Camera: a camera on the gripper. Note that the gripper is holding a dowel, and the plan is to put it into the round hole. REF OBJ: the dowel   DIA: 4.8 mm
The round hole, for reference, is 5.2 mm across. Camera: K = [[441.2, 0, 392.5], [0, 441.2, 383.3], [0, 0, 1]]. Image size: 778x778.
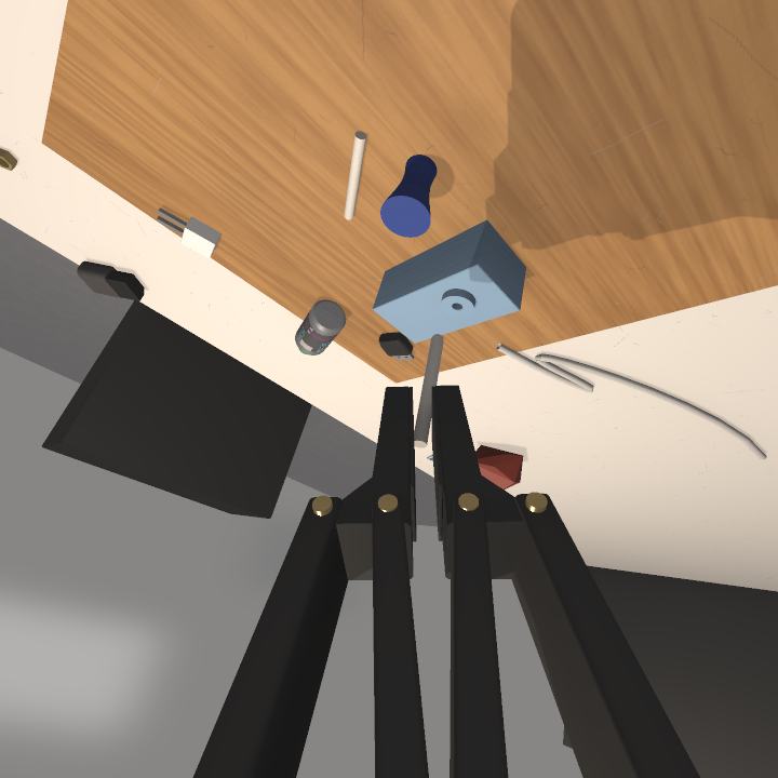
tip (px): [438, 335]
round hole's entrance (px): [457, 307]
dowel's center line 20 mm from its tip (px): [430, 378]
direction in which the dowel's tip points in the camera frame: [0.19, -0.80, 0.57]
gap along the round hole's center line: 41.4 mm
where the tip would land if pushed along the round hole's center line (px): [457, 254]
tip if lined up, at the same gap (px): [440, 380]
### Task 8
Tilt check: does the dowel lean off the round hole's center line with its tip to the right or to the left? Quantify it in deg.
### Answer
3° left
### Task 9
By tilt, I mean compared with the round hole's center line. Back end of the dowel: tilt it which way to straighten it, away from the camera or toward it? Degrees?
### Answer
Away from the camera, 8°
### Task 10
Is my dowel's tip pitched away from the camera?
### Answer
Yes.
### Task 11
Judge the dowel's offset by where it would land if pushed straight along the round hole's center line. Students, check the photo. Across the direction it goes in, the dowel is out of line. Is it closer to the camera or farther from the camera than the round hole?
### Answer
Closer
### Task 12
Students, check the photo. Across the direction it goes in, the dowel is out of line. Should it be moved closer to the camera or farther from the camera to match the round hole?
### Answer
Farther
